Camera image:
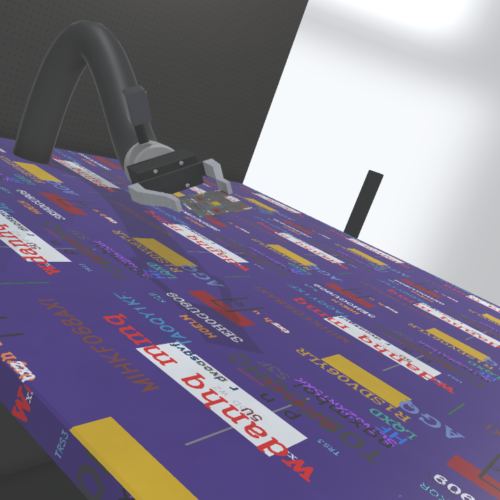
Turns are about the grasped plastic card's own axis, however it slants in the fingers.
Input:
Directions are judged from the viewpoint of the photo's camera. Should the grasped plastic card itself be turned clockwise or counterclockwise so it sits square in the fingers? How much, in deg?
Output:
9° counterclockwise
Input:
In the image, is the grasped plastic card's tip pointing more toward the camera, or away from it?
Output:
Toward
